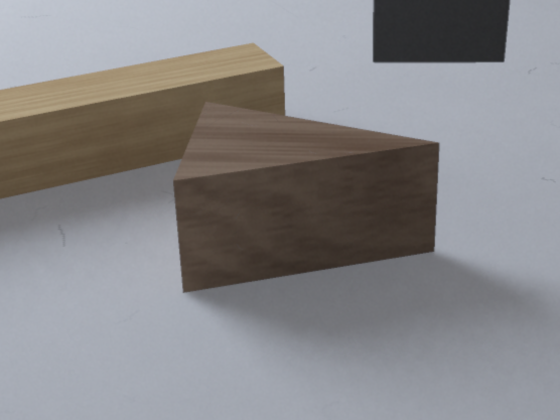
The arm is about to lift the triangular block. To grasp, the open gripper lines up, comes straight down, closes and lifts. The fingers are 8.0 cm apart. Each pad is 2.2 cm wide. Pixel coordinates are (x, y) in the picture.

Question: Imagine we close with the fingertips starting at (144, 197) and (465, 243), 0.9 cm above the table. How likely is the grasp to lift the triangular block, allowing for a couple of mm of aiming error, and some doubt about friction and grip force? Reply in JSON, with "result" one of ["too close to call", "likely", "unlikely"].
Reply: {"result": "too close to call"}
